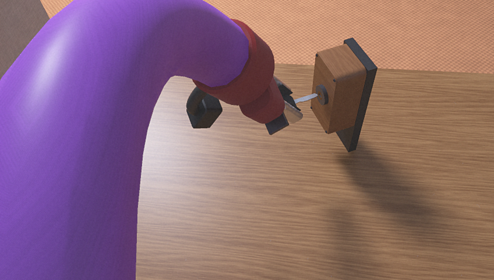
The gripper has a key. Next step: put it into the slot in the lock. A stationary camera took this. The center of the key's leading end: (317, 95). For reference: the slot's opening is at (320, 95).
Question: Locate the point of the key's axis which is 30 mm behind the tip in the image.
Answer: (296, 101)

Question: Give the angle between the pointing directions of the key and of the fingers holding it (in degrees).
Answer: 59°

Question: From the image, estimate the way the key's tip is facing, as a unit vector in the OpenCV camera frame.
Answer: [0.94, -0.31, 0.16]

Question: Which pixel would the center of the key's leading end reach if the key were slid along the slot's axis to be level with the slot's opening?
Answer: (320, 94)

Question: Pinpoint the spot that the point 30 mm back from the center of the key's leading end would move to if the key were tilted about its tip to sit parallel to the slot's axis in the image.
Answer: (296, 101)

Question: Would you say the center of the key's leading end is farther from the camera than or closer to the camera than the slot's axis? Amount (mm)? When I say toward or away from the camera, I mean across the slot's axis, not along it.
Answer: Unclear from this view: somewhere between 16.0 mm closer and 0.0 mm. A closer look or another angle would help.

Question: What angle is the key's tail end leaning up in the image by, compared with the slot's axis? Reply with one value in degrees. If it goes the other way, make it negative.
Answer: 0

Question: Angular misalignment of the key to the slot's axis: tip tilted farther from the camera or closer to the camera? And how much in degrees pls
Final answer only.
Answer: 0°
